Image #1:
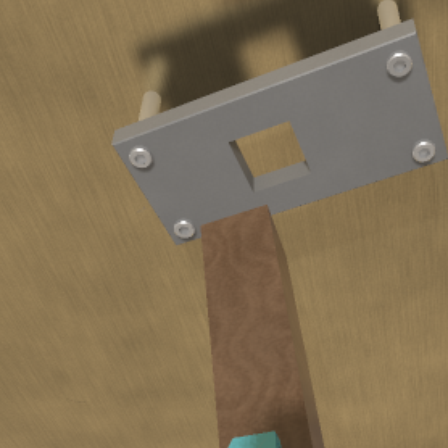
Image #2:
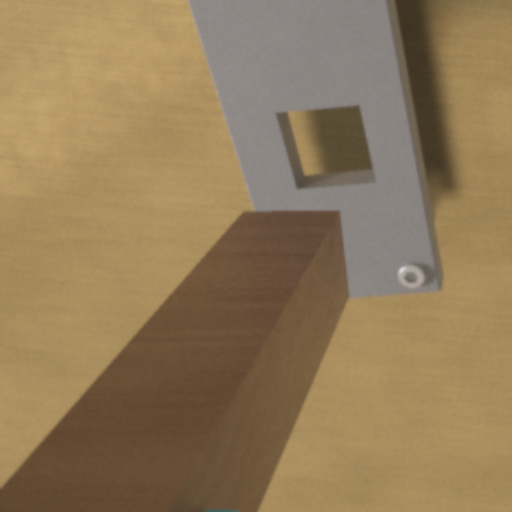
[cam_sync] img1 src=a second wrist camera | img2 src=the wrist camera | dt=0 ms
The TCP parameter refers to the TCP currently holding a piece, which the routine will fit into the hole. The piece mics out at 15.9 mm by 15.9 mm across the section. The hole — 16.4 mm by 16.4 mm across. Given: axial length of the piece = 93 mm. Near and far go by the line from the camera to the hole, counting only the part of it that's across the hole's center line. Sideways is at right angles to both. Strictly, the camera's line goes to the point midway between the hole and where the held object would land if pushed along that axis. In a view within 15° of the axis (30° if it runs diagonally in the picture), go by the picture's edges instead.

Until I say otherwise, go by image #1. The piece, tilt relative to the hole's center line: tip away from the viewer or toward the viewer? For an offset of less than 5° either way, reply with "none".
none
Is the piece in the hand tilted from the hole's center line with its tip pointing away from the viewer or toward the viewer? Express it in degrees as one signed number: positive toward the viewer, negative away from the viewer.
-1.6
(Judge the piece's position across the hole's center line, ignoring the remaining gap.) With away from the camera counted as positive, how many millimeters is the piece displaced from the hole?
2.6 mm
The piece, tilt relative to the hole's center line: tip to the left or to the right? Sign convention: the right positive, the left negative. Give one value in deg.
-6.6
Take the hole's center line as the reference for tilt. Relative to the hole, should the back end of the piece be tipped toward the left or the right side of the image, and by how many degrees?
Toward the left side, 6.6 degrees
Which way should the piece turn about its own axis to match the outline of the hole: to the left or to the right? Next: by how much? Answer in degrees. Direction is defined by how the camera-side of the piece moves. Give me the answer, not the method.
Left, 5.3°
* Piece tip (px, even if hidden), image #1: [244, 238]
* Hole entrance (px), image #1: [270, 158]
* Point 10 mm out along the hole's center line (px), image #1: [270, 181]
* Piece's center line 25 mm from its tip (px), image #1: [254, 312]
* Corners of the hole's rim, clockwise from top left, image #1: [228, 142], [289, 120], [311, 173], [253, 192]
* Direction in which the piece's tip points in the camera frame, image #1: [-0.12, -0.74, 0.67]
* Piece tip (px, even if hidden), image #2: [299, 252]
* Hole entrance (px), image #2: [327, 148]
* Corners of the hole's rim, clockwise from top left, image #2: [275, 112], [359, 105], [376, 182], [296, 189]
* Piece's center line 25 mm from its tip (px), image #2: [254, 324]
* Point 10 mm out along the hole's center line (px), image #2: [315, 170]
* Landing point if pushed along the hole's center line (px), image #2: [334, 178]
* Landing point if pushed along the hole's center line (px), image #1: [246, 166]
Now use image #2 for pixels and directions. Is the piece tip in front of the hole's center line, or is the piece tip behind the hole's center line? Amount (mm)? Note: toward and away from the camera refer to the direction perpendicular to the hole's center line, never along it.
Behind, 5.4 mm
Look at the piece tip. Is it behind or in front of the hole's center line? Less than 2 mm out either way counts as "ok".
Behind
